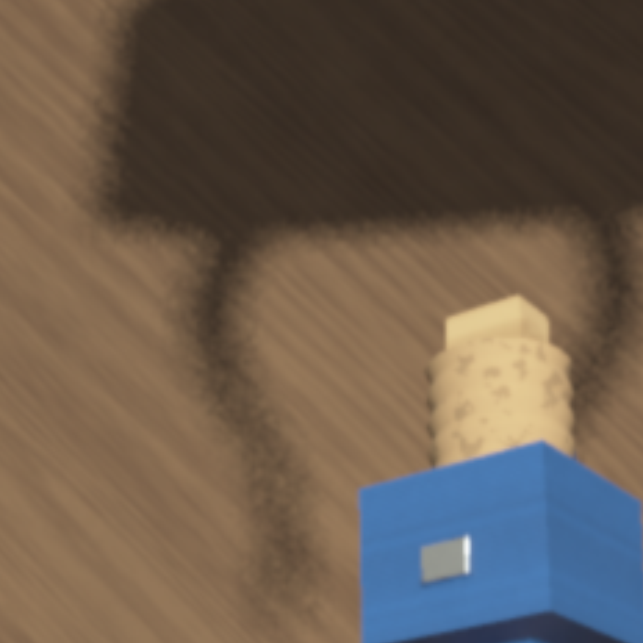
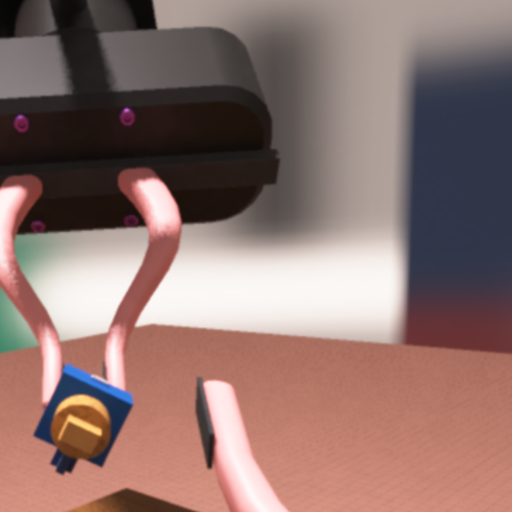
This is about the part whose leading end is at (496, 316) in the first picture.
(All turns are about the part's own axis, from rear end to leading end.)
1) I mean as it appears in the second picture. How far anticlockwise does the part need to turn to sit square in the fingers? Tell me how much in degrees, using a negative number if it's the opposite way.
29
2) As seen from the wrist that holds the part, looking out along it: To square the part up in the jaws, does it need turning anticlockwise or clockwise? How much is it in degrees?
29 degrees clockwise
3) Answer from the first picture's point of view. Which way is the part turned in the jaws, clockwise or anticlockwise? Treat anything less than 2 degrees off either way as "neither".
Anticlockwise
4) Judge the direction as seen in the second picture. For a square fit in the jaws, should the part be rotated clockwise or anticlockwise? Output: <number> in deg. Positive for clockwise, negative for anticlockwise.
-29
